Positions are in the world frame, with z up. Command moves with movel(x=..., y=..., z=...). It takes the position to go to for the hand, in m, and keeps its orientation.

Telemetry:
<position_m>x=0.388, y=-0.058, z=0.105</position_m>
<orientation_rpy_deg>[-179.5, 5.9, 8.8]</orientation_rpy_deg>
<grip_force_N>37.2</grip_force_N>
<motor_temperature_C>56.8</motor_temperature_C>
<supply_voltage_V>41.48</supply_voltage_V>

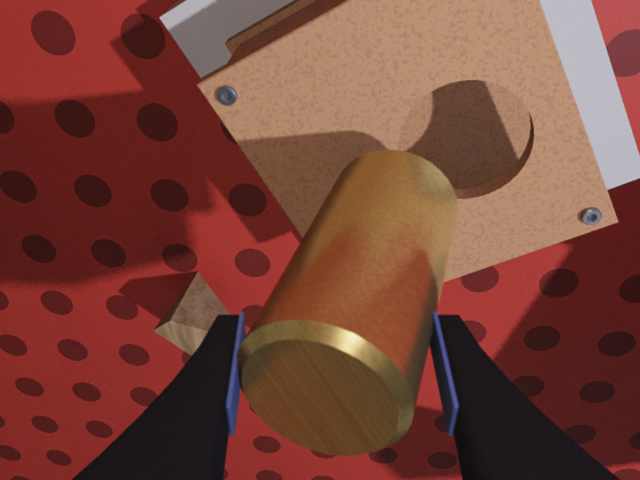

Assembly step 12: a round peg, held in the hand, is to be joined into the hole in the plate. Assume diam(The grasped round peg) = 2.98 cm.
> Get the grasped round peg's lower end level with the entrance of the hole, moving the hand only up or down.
movel(x=0.388, y=-0.058, z=0.093)
